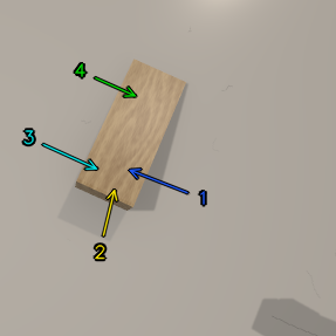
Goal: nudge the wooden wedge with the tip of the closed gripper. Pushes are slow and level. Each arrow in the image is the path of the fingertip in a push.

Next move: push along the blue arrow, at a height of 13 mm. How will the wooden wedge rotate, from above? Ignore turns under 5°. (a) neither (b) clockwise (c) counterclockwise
b

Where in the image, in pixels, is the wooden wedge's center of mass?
[124, 148]

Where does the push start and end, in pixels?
From [187, 192] to [130, 170]
